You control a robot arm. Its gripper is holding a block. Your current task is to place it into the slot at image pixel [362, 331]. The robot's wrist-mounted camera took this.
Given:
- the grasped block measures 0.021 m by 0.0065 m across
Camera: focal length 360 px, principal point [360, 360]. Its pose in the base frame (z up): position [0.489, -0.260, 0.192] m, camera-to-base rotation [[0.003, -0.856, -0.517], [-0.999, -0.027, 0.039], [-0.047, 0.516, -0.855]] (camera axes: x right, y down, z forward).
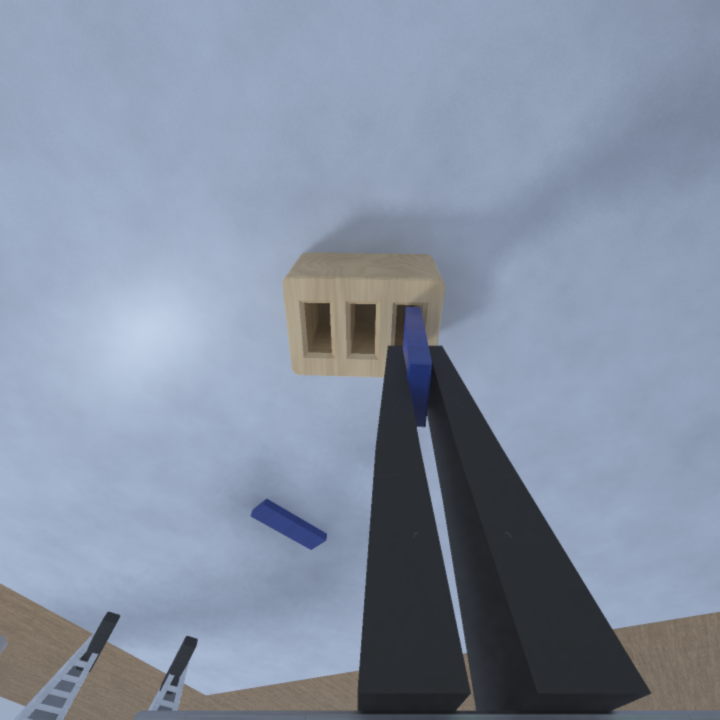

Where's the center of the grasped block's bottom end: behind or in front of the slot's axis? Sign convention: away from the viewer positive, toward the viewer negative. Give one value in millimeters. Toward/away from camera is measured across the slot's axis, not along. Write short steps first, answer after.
Tip at [411, 329], slot at [362, 331]
Gap along the axis ≈ 1.9 mm
Pushed straight in, it lands at [411, 327]
Its miss has a component of 2.3 px toward the viewer
Scale that way ≈ 1.93 px/mm
Offset = 2.3 / 1.93 = 1.2 mm
Final answer: -1.2

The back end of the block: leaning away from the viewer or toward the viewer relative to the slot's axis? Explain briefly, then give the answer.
If it were straight, the block would be seen about 27° from end-on
It's seen about 17° from end-on
Its back end leans 27 - 17 = 10° toward the viewer, so its tip points away from the viewer
Final answer: toward

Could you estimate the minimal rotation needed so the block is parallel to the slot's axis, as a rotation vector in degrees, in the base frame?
[4, -9, 0]

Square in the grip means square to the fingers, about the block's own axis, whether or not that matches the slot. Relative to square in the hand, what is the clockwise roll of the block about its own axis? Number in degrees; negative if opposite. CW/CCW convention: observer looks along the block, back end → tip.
1

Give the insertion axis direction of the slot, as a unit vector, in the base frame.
[0.00, 0.00, -1.00]

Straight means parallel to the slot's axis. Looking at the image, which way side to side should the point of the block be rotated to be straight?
Left

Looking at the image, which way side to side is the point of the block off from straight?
Right

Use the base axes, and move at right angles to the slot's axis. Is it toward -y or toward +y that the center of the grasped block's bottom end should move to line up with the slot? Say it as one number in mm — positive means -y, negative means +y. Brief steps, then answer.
Move to the right ≈ -22.5 mm, along [0.08, -1.00, 0.00]
Move away from the viewer ≈ 1.2 mm, along [-1.00, -0.08, 0.00]
y: -22.5 × -1.0 + 1.2 × -0.08 = 22.4 mm
Final answer: -22.4

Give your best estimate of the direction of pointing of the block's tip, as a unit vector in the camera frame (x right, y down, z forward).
[0.11, -0.37, 0.92]
